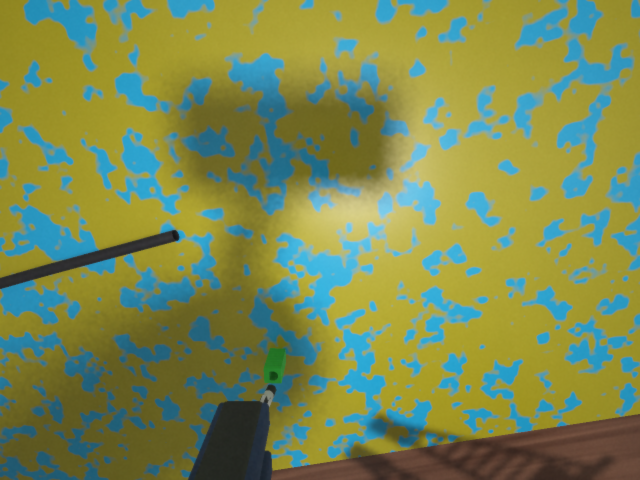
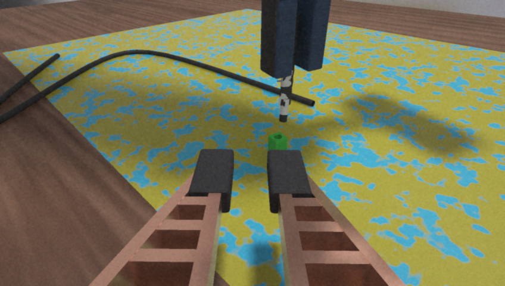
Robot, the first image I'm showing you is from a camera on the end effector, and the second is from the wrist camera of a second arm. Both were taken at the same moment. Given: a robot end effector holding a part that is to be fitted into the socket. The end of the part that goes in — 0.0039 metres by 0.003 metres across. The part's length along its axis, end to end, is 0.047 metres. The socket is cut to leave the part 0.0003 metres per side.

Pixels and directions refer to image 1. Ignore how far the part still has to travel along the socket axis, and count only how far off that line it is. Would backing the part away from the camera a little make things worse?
No
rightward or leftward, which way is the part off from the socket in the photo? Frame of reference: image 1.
rightward
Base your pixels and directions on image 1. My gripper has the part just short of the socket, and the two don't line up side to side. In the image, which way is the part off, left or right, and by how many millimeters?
Right, 1 mm
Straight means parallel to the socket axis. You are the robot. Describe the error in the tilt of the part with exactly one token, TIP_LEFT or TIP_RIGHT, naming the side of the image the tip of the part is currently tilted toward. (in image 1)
TIP_RIGHT
